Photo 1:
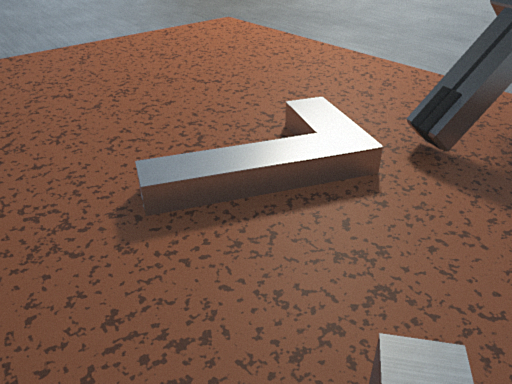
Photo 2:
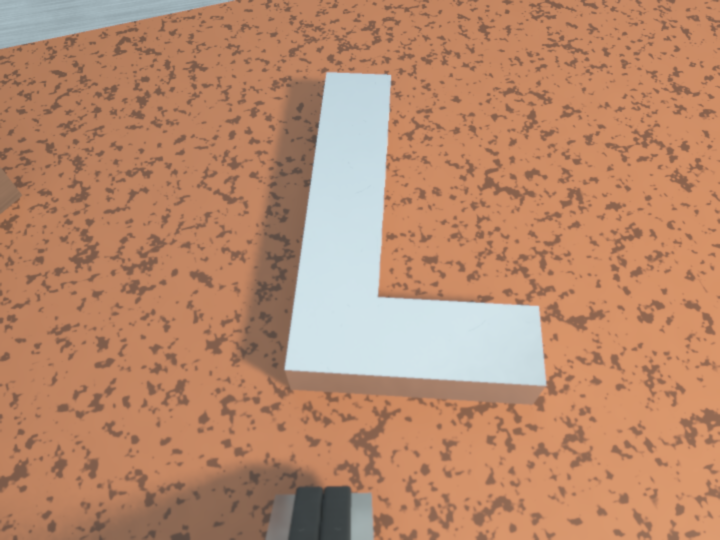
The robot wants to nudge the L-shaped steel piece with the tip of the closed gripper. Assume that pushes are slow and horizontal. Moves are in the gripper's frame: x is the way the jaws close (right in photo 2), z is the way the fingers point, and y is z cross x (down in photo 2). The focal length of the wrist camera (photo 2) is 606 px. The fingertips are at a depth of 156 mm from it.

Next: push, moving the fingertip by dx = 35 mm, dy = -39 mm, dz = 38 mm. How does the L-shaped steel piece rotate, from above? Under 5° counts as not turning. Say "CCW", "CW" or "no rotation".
CCW

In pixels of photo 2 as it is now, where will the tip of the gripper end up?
(441, 328)

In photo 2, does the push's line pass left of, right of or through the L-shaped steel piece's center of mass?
Right of it
